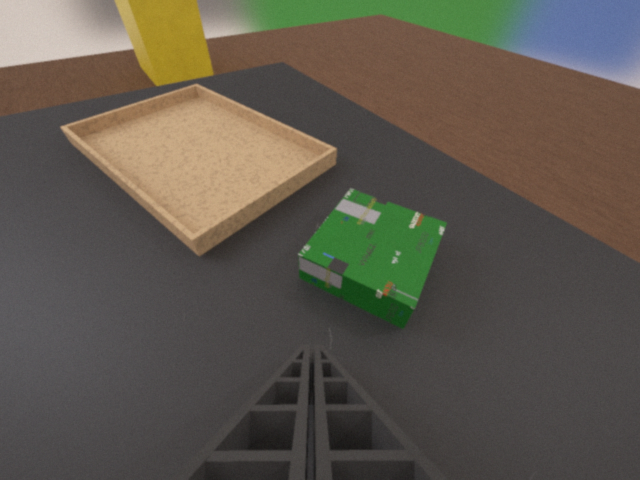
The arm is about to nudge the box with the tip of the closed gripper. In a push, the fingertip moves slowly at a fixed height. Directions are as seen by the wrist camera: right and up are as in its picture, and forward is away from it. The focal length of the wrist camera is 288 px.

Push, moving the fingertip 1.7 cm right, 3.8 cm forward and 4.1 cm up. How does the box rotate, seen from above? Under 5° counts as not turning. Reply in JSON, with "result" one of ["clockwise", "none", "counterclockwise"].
{"result": "clockwise"}

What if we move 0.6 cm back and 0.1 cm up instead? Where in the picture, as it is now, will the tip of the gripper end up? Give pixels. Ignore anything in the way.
(311, 366)
